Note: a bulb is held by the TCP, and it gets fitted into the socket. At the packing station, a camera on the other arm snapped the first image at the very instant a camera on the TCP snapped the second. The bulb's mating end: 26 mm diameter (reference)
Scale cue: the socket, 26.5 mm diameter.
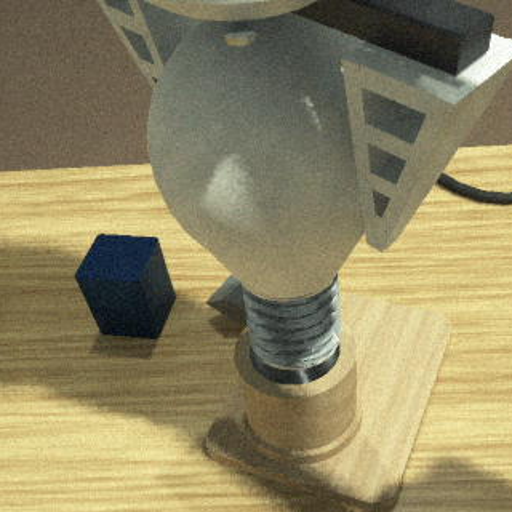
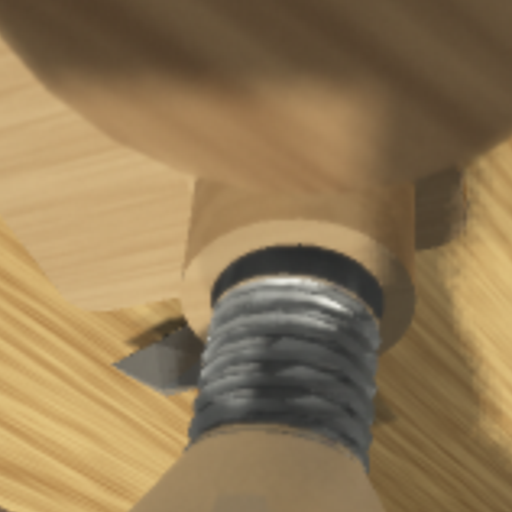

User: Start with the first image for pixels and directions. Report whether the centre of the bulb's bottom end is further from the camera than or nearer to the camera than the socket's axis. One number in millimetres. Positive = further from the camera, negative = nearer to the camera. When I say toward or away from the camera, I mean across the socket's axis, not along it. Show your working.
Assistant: The first image: leading end at [295, 340], socket at [294, 349]
The second image: leading end at [295, 324], socket at [296, 305]
Let g be the gap along the axis, d the offset away from the first image's camera, and s the offset to the right in the first image
s ≈ 0.6 mm
In the first image it looks 2.5 mm out along the axis: 0.66 g + 0.75 d = 2.5
In the second image it looks 0.0 mm across the axis (right is positive): -0.69 d - 0.73 s = 0.0
Solving: g = 4.5 mm, d = -0.6 mm
=> -0.6
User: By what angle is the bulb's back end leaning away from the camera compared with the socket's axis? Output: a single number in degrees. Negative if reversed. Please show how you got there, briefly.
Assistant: Leading end at [295, 340]
50 mm back along its center line: [279, 179]
If it were straight, that would be at [278, 190]
The difference has a component of 11.3 px further from the camera
At about 2.6 px/mm, that's 11.3 / 2.6 = 4.3 mm
Its back end leans asin(4.3 / 50) = 5° that way, so its leading end points nearer to the camera
=> +5
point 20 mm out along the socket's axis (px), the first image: [288, 299]
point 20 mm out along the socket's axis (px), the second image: [290, 414]
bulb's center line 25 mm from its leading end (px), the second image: [274, 472]
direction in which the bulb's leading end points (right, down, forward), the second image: [0.14, -0.89, 0.44]
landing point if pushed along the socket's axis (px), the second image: [296, 301]
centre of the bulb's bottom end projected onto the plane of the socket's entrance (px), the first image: [297, 350]
